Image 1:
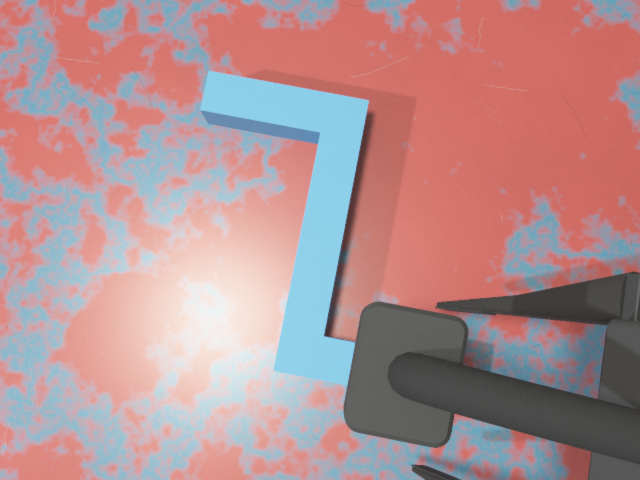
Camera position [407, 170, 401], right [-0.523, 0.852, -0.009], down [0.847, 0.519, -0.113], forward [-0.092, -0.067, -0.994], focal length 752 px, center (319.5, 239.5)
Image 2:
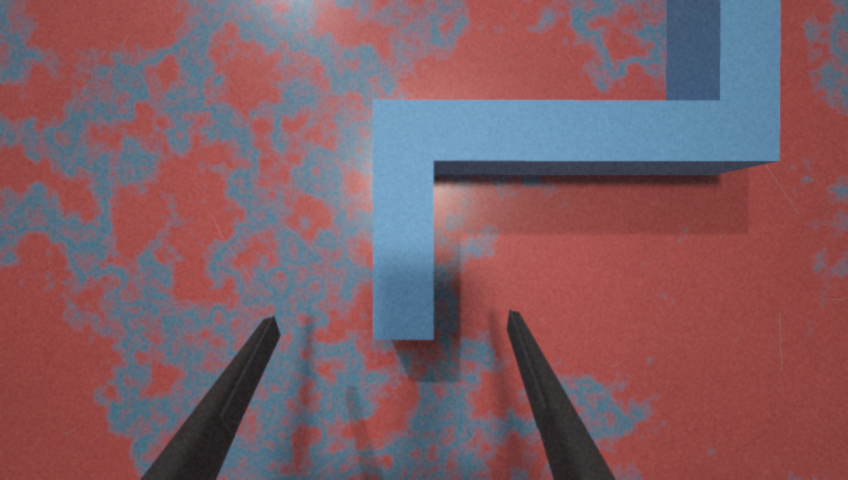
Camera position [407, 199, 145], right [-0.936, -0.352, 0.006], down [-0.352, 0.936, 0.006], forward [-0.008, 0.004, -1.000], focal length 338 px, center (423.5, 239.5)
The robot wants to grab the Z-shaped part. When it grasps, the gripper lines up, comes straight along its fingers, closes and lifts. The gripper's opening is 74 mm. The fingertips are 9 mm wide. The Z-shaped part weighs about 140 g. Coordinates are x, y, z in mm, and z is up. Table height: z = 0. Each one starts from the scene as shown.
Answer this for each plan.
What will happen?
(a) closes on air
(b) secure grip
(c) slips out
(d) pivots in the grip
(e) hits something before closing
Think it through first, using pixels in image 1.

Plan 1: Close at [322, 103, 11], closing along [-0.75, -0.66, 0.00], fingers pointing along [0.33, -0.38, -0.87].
Open fingertips: [291, 53] and [313, 187]
Their height above the table: 11 mm
Way in: a finger hits the Z-shaped part at [339, 178].
Answer: e

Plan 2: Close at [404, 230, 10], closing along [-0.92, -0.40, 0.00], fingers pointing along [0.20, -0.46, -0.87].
Open fingertips: [420, 454] and [438, 309]
Their height above the table: 10 mm
Way in: clear.
The fingers overlap it by 17 mm from their tips.
Width at the pads: 21 mm
Once gripped, the pads press on it head-on.
Weight: about 140 g
Center of mass: [322, 236]
The pads can hold that.
Answer: b

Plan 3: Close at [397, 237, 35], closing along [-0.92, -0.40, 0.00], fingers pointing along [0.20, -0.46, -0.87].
Open fingertips: [446, 458] and [465, 303]
Their height above the table: 35 mm
Way in: clear.
Between the pads: nothing. They close 9 mm short of it.
Answer: a
